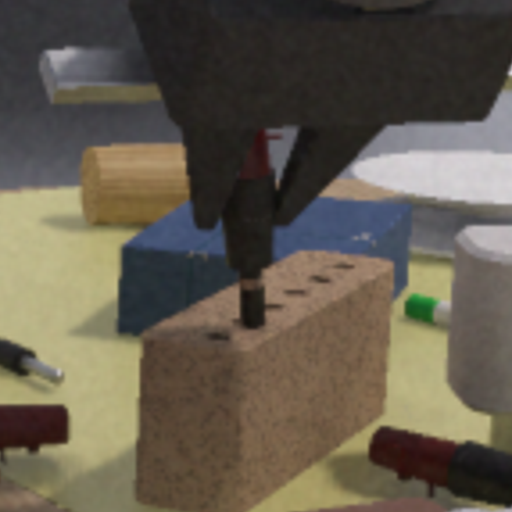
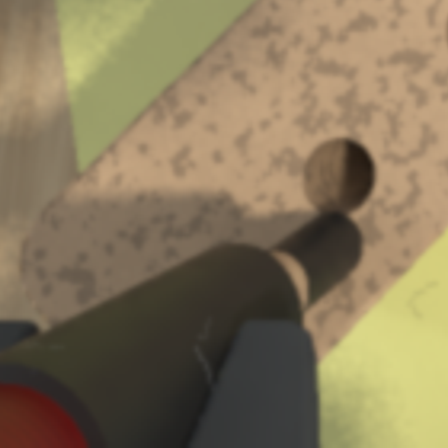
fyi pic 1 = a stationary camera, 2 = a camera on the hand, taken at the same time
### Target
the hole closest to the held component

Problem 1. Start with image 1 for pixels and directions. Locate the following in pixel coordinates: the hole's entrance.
(244,321)
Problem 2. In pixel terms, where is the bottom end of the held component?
(253,324)
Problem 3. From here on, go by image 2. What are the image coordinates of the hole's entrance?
(338,176)
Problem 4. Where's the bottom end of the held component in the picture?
(334,244)
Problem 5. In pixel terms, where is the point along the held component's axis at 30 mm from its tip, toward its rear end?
(96,424)
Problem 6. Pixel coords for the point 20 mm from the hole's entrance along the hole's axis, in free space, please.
(241,247)
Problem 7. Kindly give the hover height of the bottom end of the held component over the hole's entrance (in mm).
1 mm
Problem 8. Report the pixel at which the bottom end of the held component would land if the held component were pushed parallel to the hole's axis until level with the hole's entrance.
(336,242)
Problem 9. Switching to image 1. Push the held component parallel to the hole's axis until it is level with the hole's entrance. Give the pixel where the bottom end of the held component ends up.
(253,327)
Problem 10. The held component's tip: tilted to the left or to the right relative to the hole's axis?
Right
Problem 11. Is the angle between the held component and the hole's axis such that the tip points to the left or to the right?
Right
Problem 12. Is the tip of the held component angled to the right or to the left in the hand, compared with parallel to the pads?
Right
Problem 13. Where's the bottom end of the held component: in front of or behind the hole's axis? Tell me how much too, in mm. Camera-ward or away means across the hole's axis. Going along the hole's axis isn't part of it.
In front, 5 mm
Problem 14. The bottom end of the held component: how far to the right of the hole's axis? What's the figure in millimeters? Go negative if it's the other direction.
2
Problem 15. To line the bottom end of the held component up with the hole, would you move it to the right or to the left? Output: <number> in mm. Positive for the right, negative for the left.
-2
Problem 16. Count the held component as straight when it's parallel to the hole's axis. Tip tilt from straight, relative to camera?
6° away from the camera.
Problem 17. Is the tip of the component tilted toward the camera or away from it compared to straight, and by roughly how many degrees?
Away from the camera, 6°
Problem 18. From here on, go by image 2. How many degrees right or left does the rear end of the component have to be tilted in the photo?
8° right.
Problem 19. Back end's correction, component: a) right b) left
a
